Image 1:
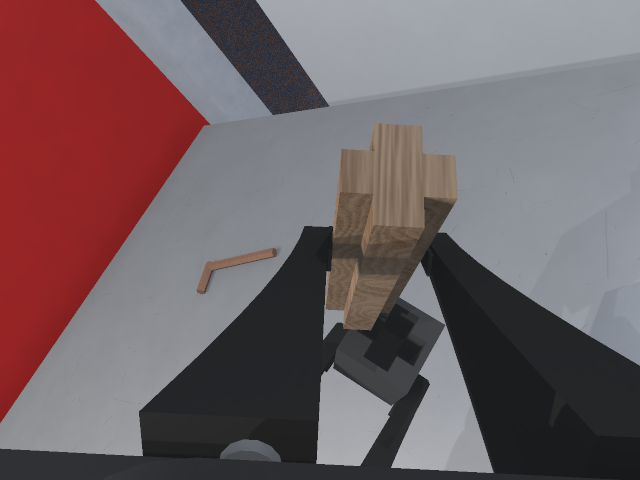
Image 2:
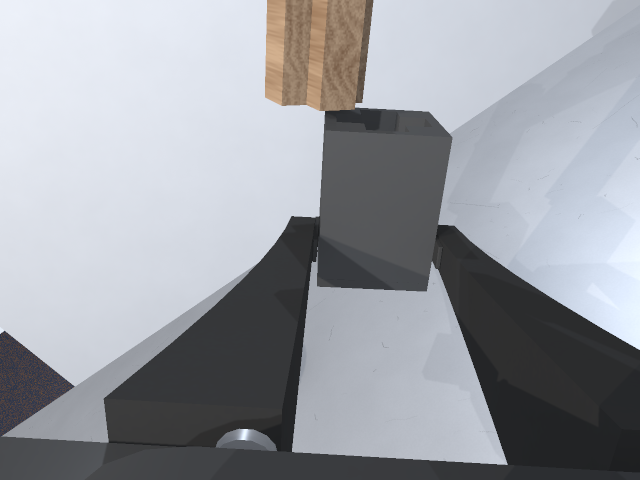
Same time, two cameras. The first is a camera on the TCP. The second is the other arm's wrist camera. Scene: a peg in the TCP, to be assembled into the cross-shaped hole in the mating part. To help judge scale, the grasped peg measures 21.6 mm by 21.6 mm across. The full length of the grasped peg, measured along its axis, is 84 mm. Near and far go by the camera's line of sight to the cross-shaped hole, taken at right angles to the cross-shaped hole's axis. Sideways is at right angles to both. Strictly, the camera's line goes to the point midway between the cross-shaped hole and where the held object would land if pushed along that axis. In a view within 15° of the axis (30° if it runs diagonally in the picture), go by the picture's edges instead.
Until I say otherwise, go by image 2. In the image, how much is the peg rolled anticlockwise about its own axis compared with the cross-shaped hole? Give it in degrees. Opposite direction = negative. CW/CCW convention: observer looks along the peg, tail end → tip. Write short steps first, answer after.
Across its tip, its midline runs from (272, 101) to (352, 99)
Matched to the cross-shaped hole, that would run from (268, 96) to (359, 103)
So it's rolled about 30° anticlockwise
Answer: +30
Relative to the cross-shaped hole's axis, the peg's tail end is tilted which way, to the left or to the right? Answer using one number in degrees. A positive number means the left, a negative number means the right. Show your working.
Tip at (314, 100)
20 mm back along its center line: (320, 8)
If it were straight, that would be at (318, 7)
The difference has a component of 2.1 px to the right
At about 4.51 px/mm, that's 2.1 / 4.51 = 0.5 mm
Its tail end leans asin(0.5 / 20) = 1° that way, so its tip points to the left
Answer: -1
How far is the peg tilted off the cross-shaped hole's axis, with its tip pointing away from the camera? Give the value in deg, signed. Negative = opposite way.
+1
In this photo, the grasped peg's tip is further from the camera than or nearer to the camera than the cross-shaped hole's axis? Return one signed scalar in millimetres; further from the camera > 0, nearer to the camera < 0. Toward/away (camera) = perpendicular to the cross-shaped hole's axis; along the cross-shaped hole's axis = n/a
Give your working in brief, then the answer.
Image 2: tip at (314, 100), cross-shaped hole at (382, 120)
Image 1: tip at (357, 298), cross-shaped hole at (391, 336)
Let g be the gap along the axis, d the offset away from image 2's camera, and s the offset to the right in image 2
s ≈ -16.5 mm
In image 2 it looks 3.3 mm out along the axis: 0.98 g + 0.2 d + 0.01 s = 3.3
In image 1 it looks 4.9 mm out along the axis: 0.27 g + 0.96 d - 0.05 s = 4.9
Solving: g = 2.8 mm, d = 3.4 mm
Answer: +3.4
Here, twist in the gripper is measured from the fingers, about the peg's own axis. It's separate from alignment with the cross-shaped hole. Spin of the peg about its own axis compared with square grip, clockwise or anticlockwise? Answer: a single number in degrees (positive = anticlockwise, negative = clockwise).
0
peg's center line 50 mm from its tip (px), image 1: (376, 242)
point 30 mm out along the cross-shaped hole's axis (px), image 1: (406, 312)
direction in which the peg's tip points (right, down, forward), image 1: [-0.03, 0.37, 0.93]
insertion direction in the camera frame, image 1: [-0.02, 0.39, 0.92]
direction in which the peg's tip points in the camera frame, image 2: [-0.08, 0.89, 0.45]
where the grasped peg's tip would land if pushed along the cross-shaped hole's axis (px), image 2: (313, 112)
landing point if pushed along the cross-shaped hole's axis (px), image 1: (357, 300)
